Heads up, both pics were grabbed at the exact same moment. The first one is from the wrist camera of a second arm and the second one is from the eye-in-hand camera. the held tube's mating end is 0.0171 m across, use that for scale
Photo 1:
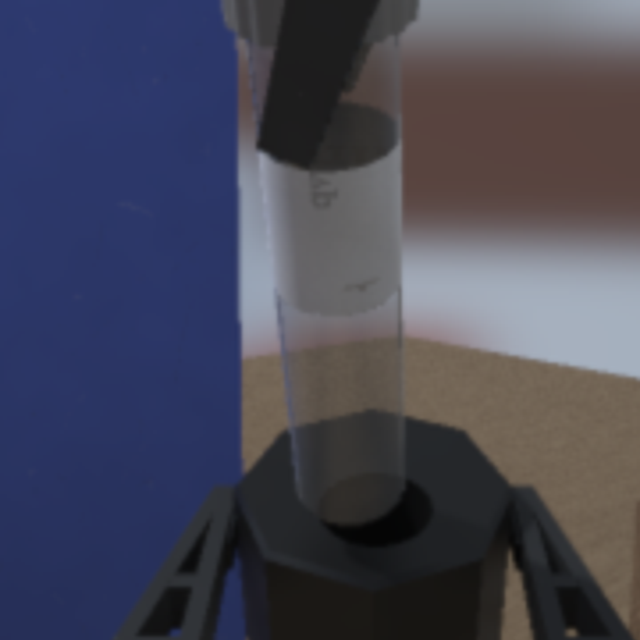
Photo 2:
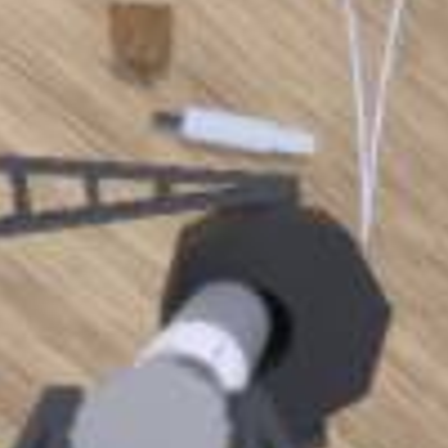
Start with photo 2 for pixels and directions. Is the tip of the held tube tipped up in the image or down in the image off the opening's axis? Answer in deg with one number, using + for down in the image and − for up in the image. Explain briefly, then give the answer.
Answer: Tip at [226, 322]
50 mm back along its center line: [187, 384]
If it were straight, that would be at [242, 387]
The difference has a component of 1.3 px up in the image
At about 6.09 px/mm, that's 1.3 / 6.09 = 0.2 mm
Its tail end leans asin(0.2 / 50) = 0° that way
Final answer: 0
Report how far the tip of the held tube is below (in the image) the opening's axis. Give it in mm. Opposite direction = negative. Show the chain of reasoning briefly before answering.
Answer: Tip at [226, 322], opening at [246, 331]
Gap along the axis ≈ 8.0 mm
Pushed straight in, it lands at [224, 314]
Its miss has a component of 16.7 px up in the image
Scale that way ≈ 4.76 px/mm
Offset = 16.7 / 4.76 = 3.5 mm
Final answer: -3.5
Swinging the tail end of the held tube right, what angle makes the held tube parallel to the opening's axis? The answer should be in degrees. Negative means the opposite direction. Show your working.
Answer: Tip at [226, 322]
50 mm back along its center line: [187, 384]
If it were straight, that would be at [242, 387]
The difference has a component of 54.6 px left
At about 6.23 px/mm, that's 54.6 / 6.23 = 8.8 mm
Its tail end leans asin(8.8 / 50) = 10° that way, so its tip points right
Final answer: 10
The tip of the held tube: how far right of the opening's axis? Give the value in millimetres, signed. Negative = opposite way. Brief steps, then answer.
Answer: Tip at [226, 322], opening at [246, 331]
Gap along the axis ≈ 8.0 mm
Pushed straight in, it lands at [224, 314]
Its miss has a component of 22.9 px left
Scale that way ≈ 4.84 px/mm
Offset = 22.9 / 4.84 = 4.7 mm
Final answer: -4.7
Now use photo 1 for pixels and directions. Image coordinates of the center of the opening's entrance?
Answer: [375, 508]
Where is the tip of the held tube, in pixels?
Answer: [350, 486]
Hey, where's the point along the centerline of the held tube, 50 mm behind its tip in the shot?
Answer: [334, 225]
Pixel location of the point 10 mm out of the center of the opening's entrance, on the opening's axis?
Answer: [375, 460]
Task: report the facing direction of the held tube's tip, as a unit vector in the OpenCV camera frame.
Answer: [0.03, 0.76, 0.64]
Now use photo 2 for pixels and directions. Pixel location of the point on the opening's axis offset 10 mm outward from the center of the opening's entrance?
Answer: [250, 342]
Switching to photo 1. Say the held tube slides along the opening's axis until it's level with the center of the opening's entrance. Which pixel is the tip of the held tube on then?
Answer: [351, 525]
